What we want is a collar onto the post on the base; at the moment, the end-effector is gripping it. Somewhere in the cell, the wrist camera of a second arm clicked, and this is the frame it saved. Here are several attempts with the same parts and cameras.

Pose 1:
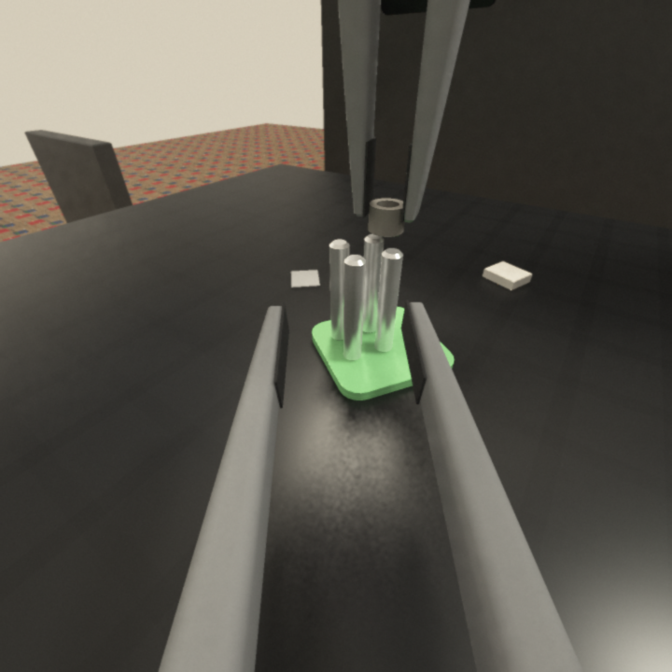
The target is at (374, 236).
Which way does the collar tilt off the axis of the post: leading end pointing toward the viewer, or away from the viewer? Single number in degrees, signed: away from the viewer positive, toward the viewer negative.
0
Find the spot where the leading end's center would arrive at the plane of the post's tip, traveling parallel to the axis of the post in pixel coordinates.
(384, 240)

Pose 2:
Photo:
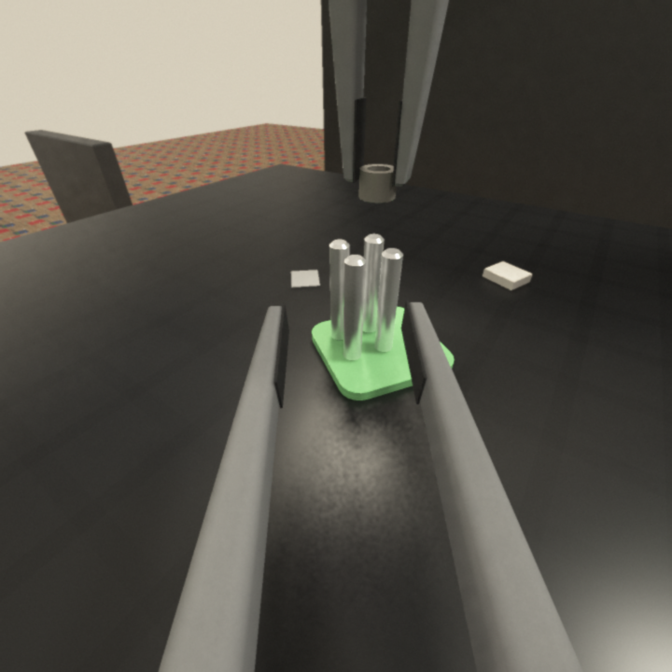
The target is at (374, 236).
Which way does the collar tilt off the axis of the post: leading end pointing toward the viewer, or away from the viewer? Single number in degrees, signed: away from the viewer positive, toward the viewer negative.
0
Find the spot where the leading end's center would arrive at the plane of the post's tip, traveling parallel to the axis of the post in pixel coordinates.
(374, 236)

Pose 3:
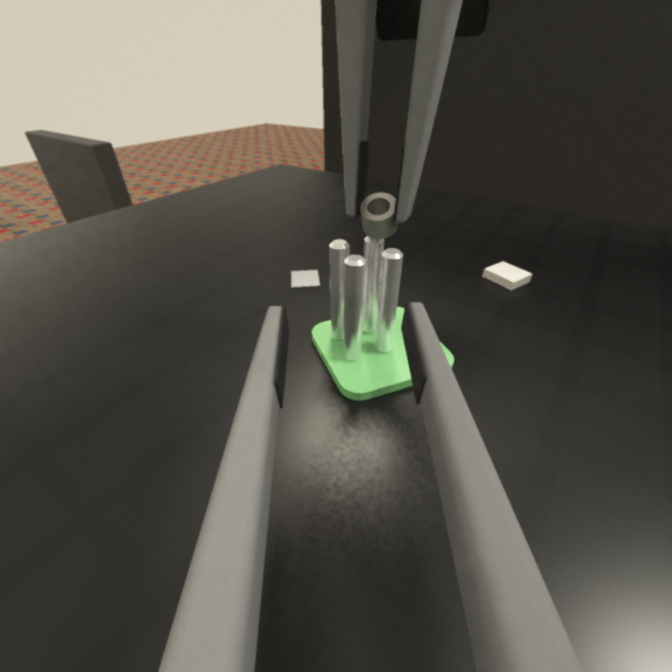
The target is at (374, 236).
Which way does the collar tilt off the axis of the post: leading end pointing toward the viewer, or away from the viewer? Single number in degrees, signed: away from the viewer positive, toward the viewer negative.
28
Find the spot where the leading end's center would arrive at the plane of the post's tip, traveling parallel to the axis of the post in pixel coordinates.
(379, 237)

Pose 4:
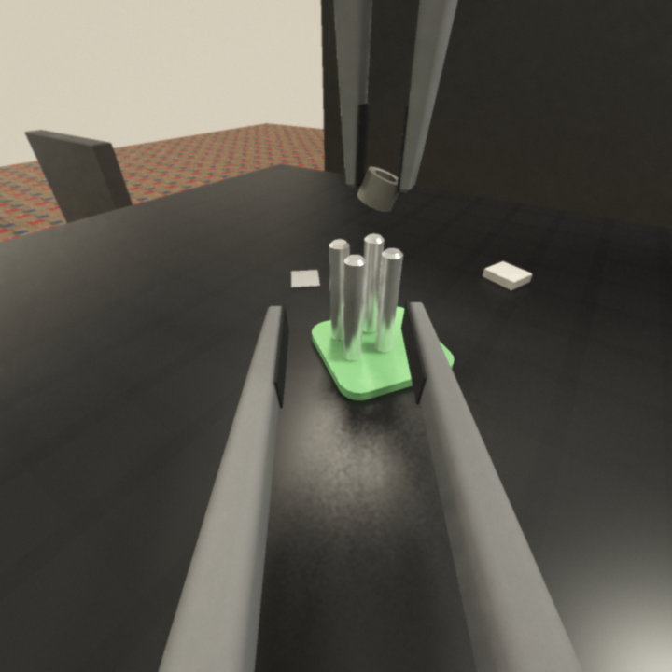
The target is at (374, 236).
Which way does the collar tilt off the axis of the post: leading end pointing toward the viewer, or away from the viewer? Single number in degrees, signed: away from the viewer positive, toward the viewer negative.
1
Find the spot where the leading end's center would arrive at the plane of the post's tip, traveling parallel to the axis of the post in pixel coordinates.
(371, 239)

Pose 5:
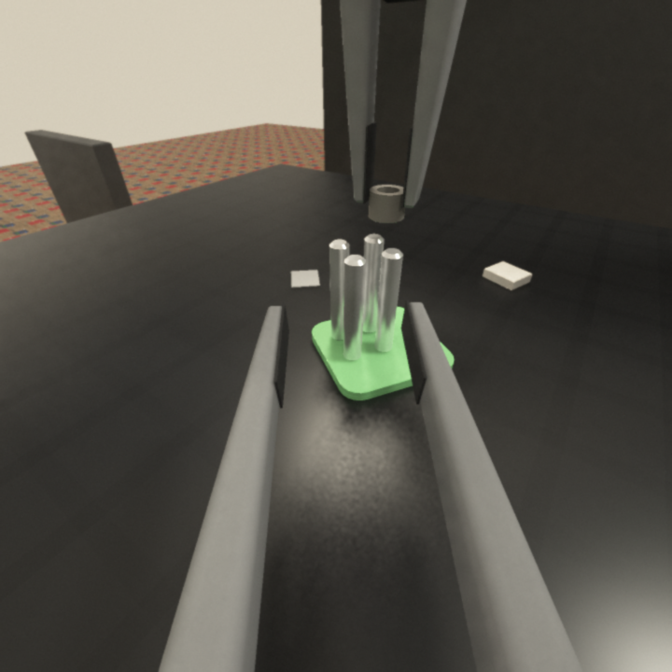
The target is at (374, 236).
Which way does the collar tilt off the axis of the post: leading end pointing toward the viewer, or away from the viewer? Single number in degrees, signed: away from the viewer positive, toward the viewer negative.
0
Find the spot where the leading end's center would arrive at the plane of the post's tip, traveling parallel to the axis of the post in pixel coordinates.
(384, 237)

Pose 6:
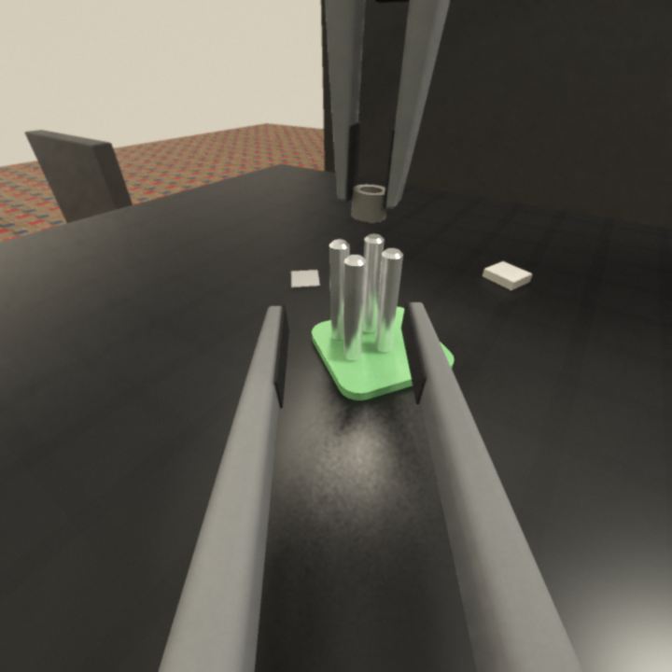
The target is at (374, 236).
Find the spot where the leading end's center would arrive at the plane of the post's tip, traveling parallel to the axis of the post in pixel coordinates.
(367, 235)
